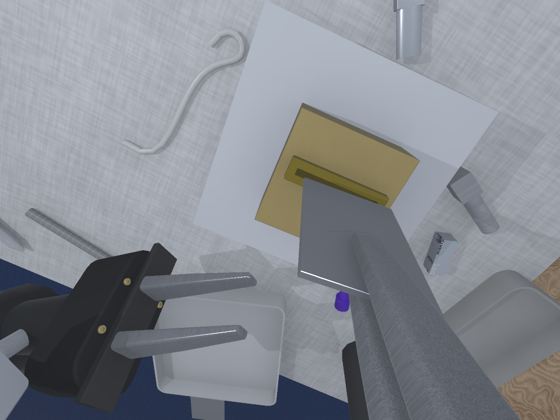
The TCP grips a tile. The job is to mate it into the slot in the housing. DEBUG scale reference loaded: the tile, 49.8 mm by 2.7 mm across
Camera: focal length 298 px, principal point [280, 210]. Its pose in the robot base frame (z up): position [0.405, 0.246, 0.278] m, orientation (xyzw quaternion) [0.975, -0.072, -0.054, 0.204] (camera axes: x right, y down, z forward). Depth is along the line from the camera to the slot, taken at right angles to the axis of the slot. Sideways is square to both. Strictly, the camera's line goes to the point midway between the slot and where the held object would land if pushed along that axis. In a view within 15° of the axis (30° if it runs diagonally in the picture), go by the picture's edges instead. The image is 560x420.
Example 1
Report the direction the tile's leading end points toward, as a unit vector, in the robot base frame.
[0.03, 0.08, -1.00]
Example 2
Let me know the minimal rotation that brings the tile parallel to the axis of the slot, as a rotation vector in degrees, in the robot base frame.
[-5, 2, 0]
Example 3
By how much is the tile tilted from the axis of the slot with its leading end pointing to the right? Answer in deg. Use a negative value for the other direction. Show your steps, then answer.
Leading end at [347, 195]
30 mm back along its center line: [354, 225]
If it were straight, that would be at [356, 219]
The difference has a component of 3.2 px to the left
At about 2.32 px/mm, that's 3.2 / 2.32 = 1.4 mm
Its rear end leans asin(1.4 / 30) = 3° that way, so its leading end points to the right
Answer: 3
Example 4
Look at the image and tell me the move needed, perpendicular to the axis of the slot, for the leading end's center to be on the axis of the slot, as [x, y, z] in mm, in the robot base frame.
[-4.4, -0.7, 0.0]
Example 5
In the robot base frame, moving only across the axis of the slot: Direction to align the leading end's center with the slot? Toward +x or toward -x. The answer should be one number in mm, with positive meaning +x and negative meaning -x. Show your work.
Move to the right ≈ -4.4 mm, along [0.98, 0.21, 0.00]
Move further from the camera ≈ -0.2 mm, along [0.21, -0.98, 0.00]
x: -4.4 × 0.98 + -0.2 × 0.21 = -4.4 mm
Answer: -4.4
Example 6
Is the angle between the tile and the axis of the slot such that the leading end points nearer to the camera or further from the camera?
nearer
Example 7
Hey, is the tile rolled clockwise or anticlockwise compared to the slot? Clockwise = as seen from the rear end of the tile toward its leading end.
anticlockwise
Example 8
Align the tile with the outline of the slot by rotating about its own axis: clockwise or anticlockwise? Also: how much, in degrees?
3 degrees clockwise
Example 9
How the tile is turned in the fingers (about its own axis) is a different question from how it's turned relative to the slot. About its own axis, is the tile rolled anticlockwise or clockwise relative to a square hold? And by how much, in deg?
0 degrees
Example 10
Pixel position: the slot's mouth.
[336, 188]
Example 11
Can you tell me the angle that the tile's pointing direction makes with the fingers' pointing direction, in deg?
6
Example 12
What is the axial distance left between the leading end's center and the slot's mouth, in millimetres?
13.9
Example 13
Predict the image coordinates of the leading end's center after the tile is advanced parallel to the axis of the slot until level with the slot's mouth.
[344, 186]
